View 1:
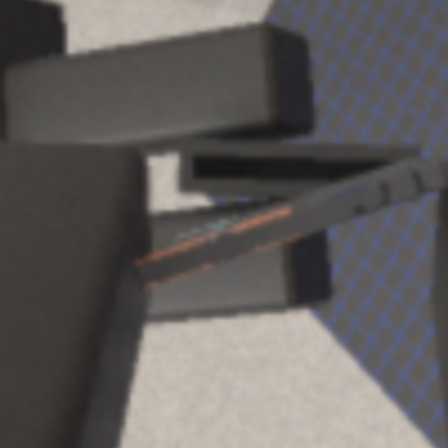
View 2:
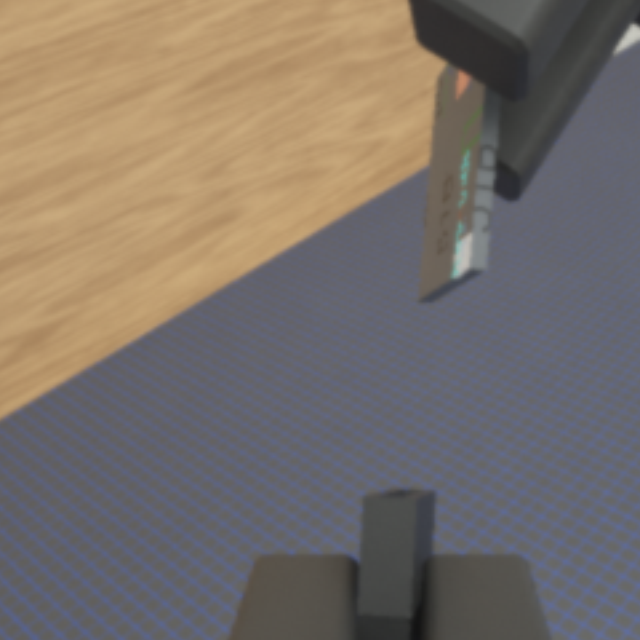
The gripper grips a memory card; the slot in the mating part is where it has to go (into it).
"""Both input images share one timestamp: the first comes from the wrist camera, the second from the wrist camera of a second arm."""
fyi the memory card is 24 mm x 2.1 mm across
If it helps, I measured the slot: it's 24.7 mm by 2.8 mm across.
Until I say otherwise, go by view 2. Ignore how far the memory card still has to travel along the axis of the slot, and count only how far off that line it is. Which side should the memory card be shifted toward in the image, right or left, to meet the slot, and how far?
Left, 4.5 mm
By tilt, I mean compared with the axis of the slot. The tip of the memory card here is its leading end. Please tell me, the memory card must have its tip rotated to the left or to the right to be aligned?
To the right.
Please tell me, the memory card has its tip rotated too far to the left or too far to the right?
Too far to the left.
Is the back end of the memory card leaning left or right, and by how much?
Right, 2.0°
